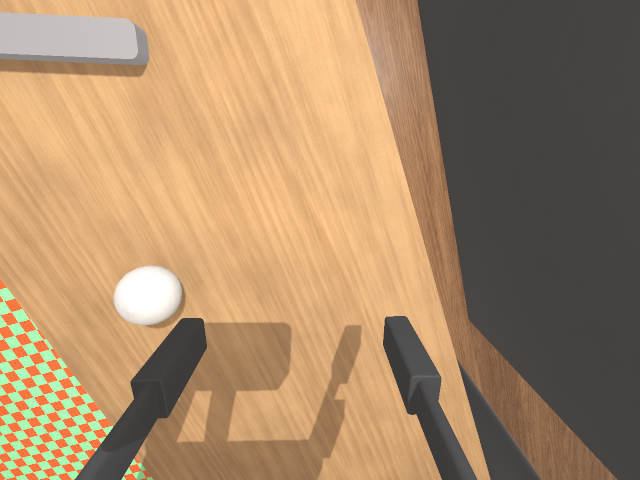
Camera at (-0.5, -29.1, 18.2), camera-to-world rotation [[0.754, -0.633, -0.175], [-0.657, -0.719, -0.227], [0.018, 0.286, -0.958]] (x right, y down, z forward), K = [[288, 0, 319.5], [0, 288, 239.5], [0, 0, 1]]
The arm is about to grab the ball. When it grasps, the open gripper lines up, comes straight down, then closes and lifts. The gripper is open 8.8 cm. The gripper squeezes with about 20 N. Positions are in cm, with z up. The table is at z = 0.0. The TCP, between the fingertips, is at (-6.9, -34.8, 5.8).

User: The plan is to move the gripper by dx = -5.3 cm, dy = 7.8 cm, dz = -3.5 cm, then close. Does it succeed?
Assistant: No.
